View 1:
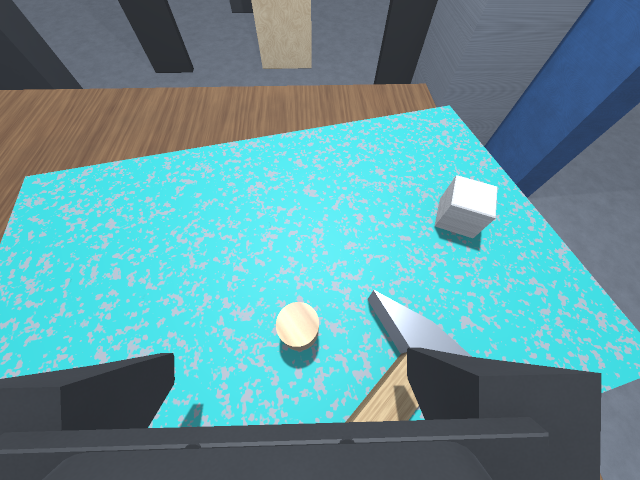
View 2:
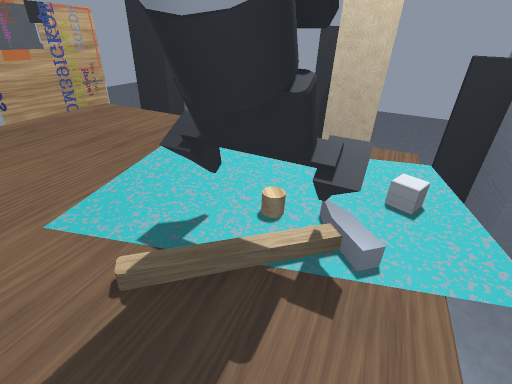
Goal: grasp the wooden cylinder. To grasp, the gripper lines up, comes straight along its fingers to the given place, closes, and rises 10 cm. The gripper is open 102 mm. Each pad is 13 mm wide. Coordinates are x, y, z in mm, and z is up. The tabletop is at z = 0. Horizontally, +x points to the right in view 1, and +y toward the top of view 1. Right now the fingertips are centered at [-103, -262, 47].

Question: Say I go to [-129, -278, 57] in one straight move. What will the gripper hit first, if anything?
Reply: Nothing
